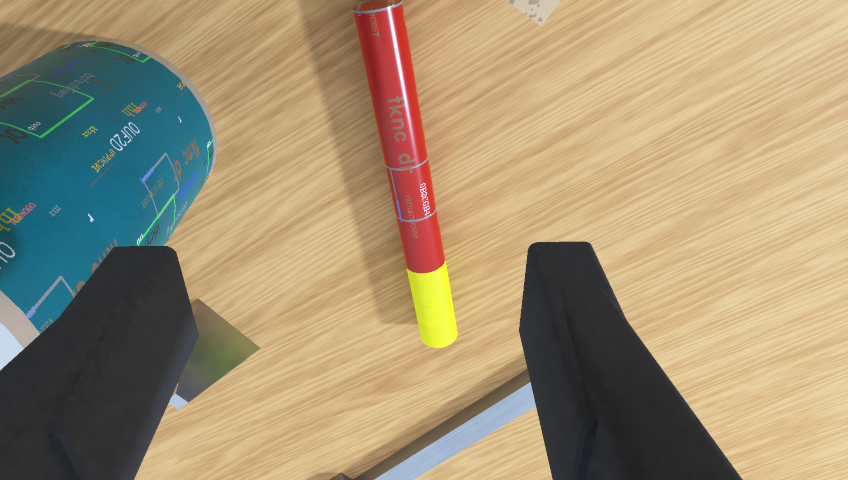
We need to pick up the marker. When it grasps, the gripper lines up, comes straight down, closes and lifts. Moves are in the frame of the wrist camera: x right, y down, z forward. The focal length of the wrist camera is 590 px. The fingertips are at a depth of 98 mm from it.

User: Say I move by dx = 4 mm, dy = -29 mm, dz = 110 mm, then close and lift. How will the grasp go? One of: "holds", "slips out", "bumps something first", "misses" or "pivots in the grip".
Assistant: misses

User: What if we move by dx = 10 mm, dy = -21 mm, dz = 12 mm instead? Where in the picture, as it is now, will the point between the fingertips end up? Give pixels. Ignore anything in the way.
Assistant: (420, 173)

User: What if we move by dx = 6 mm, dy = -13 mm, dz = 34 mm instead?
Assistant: (399, 222)

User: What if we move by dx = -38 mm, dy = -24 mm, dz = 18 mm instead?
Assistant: (171, 160)

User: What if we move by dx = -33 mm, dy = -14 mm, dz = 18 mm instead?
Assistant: (196, 213)
